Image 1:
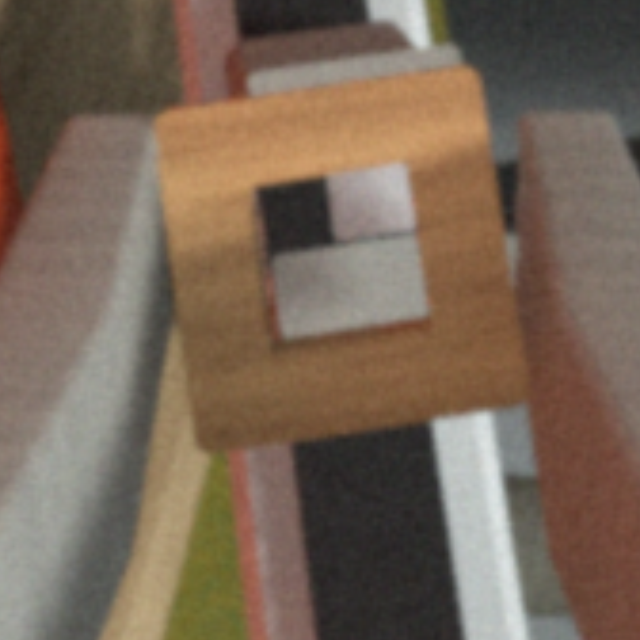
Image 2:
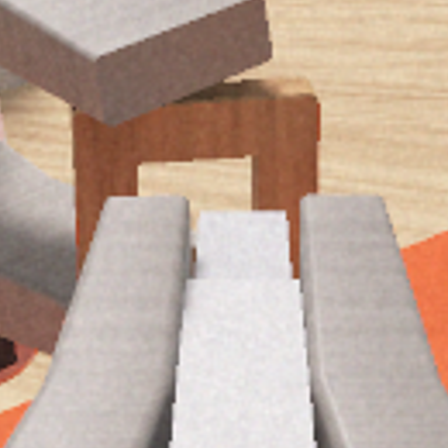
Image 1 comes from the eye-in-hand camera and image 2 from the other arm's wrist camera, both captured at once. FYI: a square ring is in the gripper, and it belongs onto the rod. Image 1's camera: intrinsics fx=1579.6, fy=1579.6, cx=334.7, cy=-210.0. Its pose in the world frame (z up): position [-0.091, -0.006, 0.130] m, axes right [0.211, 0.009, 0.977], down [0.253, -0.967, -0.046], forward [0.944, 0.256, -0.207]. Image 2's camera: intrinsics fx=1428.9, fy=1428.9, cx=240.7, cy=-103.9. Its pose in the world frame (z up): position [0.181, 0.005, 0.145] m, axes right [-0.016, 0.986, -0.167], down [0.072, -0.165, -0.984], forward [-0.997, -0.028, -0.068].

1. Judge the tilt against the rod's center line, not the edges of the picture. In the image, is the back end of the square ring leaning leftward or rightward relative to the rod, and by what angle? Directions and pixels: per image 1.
Rightward, 6°
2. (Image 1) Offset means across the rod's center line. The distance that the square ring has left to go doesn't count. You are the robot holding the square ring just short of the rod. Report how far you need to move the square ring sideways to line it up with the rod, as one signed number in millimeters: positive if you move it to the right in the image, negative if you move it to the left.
+1 mm
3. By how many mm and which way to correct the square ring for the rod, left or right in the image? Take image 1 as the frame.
1 mm right
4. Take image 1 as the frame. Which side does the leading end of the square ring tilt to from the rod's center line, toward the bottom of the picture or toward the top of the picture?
up
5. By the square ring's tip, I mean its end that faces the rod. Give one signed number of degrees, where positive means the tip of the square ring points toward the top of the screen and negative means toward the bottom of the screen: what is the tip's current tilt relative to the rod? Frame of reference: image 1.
7
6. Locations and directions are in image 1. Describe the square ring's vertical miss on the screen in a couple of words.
Too far down
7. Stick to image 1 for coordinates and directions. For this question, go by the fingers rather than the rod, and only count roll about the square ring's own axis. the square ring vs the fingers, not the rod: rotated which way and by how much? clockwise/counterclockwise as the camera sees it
counterclockwise, 8°
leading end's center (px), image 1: [339, 247]
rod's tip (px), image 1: [373, 187]
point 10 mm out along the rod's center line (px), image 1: [361, 185]
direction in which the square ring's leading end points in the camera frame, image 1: [0.02, 0.14, 0.99]
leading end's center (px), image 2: [199, 215]
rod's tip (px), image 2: [243, 253]
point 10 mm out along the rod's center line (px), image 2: [243, 212]
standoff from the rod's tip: 14 mm
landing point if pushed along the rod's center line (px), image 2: [194, 273]
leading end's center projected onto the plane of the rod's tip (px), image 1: [359, 244]
